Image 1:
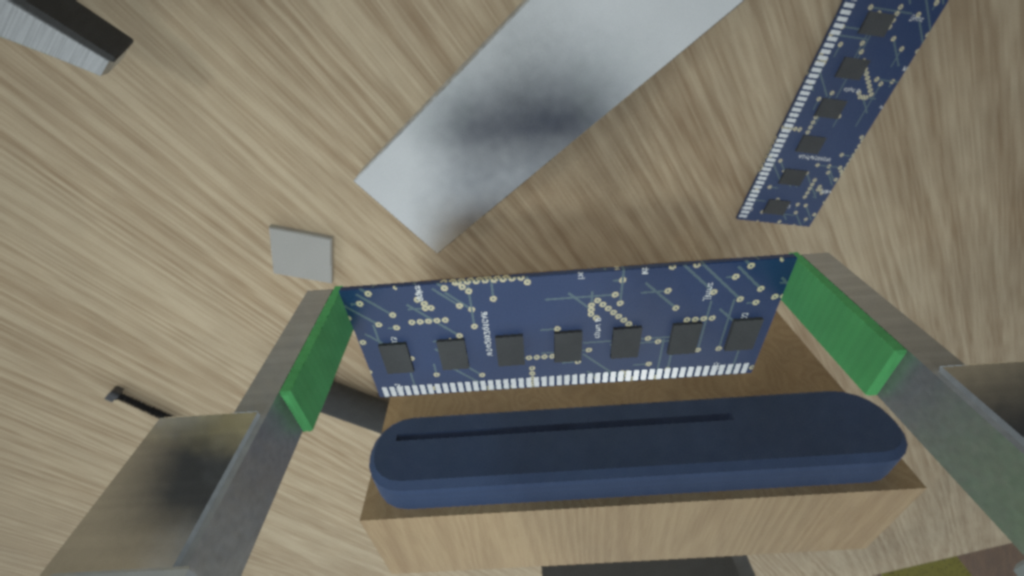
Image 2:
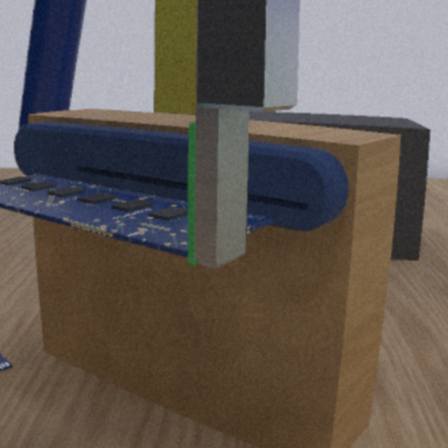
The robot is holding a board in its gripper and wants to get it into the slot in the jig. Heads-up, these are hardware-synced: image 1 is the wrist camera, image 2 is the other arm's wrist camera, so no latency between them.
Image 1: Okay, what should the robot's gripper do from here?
It's lined up and straight, so push it straight in.

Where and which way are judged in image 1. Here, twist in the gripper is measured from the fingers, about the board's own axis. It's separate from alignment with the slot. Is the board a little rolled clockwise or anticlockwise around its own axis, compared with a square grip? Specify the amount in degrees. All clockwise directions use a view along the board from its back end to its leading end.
0°

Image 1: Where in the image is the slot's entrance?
(562, 427)

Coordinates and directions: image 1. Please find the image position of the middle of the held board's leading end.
(563, 383)

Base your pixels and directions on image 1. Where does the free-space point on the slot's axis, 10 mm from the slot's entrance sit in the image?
(562, 405)

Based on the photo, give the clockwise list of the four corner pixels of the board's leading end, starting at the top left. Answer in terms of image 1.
(391, 392), (738, 369), (741, 373), (389, 397)

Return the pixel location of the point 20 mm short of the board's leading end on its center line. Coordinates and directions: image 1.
(563, 327)

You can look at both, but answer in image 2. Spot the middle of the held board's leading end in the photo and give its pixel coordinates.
(134, 194)

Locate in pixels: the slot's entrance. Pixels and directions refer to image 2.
(174, 184)

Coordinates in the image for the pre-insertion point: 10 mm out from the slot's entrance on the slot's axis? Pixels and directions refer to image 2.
(154, 189)

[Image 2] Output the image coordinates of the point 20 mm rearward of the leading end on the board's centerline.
(86, 206)

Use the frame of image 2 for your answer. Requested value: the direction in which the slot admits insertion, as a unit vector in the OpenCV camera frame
[0.59, -0.19, 0.79]

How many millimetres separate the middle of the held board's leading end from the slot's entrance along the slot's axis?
19.4 mm

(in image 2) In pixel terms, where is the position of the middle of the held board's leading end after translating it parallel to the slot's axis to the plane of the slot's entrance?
(174, 184)

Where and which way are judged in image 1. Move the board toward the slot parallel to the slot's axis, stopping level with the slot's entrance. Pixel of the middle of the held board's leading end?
(562, 427)
